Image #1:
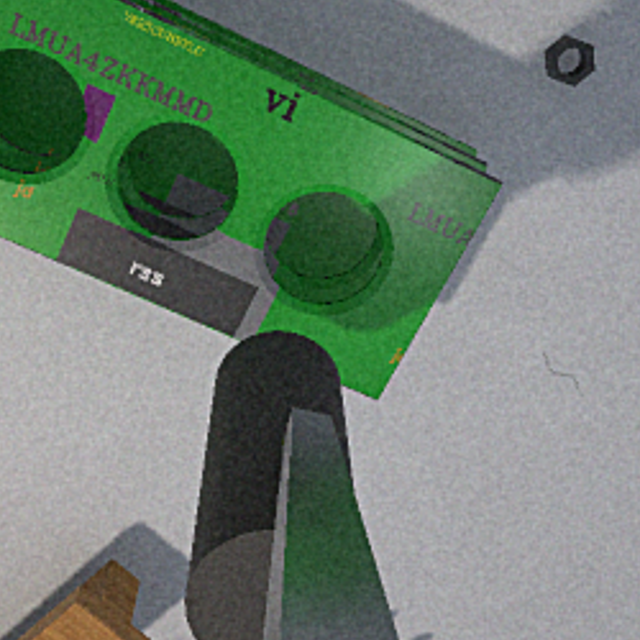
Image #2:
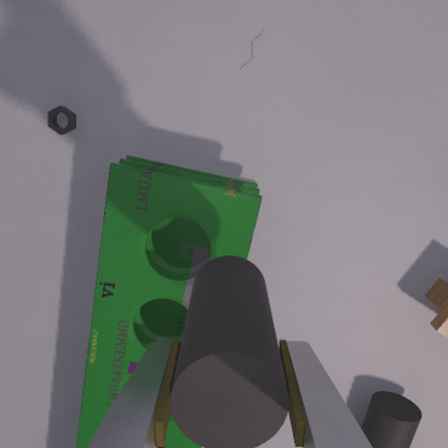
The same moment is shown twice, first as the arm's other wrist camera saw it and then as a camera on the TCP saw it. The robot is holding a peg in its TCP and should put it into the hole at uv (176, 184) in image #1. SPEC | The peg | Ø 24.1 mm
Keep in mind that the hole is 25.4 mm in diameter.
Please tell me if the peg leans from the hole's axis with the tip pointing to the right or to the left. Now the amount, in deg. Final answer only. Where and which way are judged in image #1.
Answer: 0 degrees

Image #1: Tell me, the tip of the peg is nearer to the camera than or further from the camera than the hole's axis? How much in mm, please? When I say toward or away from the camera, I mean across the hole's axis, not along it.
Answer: 28.9 mm further

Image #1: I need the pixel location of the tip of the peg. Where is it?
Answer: [277, 388]

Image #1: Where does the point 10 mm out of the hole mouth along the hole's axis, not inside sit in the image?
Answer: [171, 198]

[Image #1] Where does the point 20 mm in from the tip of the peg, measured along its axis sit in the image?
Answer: [277, 441]

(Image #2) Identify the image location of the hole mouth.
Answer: [163, 328]

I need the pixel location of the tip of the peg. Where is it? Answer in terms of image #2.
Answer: [229, 290]

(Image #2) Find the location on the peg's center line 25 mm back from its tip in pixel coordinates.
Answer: [229, 323]

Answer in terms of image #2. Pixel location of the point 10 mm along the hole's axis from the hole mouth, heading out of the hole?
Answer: [159, 340]

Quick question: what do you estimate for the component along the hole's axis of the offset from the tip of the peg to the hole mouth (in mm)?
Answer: 27.8

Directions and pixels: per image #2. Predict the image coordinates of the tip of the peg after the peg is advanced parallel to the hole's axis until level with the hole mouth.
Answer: [229, 263]

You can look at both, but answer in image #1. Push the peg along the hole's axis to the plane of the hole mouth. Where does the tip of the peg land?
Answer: [278, 329]

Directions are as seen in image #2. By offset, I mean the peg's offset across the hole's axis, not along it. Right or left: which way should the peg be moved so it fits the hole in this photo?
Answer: left
